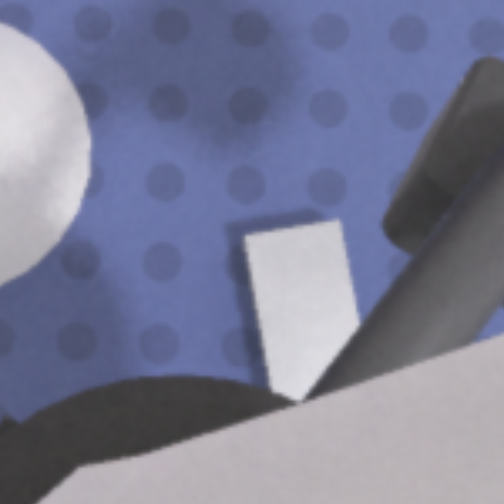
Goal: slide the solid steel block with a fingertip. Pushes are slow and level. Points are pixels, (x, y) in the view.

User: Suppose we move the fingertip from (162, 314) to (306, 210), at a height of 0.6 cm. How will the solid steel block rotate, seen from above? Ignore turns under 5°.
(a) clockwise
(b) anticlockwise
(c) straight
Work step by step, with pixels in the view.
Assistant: In the view, it goes mostly right.
The center of mass is at (306, 321).
The push's line passes above the center of mass.
Pushing right, above the center of mass, turns it clockwise.
Answer: a
